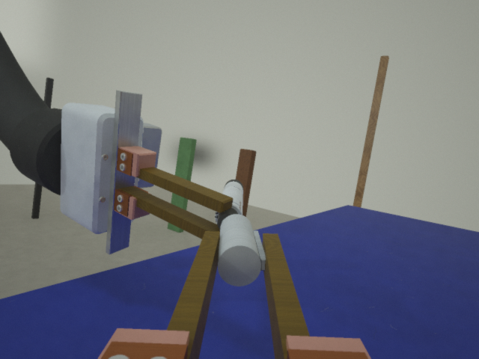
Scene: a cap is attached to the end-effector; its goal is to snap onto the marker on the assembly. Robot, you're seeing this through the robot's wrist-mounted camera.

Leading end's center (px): (236, 229)
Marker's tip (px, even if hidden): (226, 228)
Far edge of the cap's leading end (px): (234, 244)
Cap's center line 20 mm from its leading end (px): (237, 242)
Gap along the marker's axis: 4 mm
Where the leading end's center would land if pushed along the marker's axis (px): (236, 227)
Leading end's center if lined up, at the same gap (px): (225, 230)
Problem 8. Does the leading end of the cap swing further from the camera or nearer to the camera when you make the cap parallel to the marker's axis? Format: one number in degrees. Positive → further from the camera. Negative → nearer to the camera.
-0.6
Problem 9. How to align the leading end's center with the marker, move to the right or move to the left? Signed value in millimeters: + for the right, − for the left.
-6
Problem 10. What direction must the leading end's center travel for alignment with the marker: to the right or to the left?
Left
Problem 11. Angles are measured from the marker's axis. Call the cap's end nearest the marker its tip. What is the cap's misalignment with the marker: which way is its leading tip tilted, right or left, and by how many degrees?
Left, 3.5 degrees
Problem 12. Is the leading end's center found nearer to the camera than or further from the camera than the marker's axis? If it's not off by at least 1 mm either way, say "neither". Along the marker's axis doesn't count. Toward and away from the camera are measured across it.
Nearer
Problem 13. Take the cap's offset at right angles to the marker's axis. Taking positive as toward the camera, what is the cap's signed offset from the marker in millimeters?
+2 mm
